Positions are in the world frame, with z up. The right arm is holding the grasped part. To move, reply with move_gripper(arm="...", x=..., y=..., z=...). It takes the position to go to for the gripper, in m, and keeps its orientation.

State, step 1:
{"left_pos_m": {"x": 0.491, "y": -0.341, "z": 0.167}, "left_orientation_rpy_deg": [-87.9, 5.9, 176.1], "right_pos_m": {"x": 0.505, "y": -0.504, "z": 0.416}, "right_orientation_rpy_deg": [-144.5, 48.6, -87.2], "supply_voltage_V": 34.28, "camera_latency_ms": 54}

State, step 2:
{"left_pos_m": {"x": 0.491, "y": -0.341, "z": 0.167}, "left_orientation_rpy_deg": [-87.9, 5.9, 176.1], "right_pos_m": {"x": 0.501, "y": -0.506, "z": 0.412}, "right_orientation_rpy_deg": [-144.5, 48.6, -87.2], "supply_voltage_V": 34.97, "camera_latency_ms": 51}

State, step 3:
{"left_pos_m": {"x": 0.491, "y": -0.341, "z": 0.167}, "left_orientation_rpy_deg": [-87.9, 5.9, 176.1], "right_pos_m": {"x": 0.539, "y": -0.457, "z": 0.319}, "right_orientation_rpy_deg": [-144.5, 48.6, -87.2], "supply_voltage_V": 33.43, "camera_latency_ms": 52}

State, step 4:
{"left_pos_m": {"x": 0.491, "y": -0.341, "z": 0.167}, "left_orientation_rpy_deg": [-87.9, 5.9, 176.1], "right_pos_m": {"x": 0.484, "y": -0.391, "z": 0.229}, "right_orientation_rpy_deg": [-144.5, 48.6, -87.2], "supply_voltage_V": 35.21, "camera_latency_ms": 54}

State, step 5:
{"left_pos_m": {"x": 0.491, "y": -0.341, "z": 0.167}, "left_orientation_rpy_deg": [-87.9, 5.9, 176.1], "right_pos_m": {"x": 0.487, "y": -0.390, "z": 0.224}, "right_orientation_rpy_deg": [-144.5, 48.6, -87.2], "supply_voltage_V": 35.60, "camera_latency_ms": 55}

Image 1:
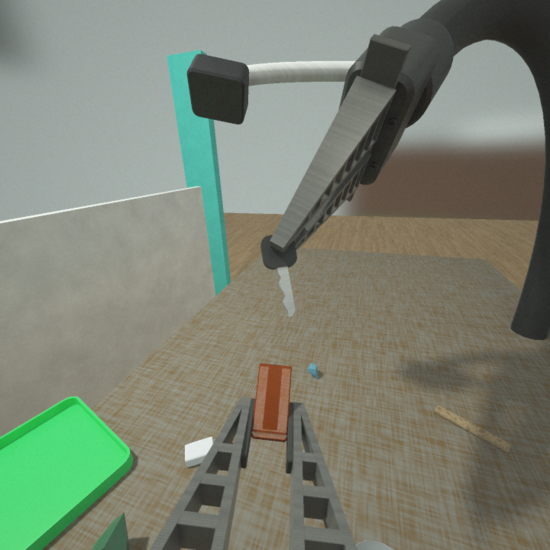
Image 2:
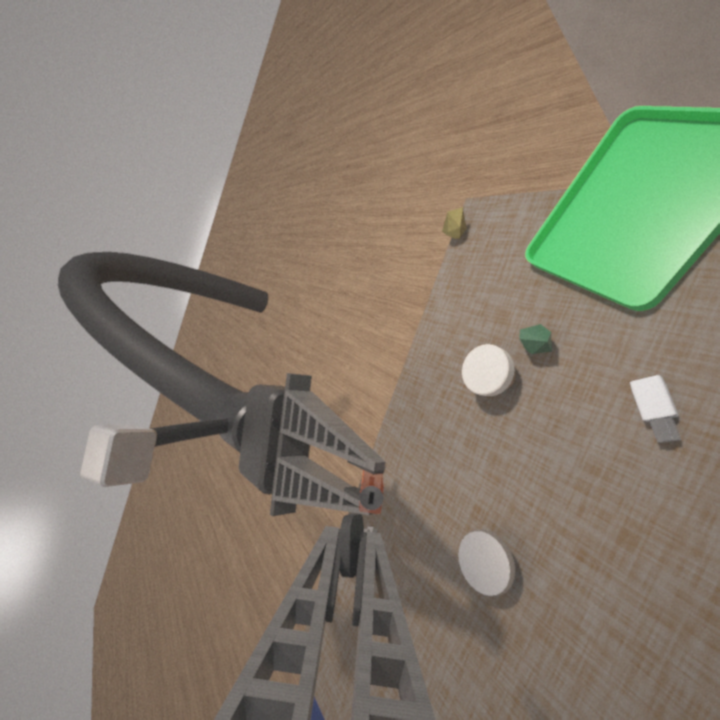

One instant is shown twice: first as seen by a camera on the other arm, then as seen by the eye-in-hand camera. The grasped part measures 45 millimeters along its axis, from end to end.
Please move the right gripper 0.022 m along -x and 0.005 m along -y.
move_gripper(arm="right", x=0.465, y=-0.395, z=0.224)

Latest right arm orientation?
[-144.5, 48.6, -87.2]
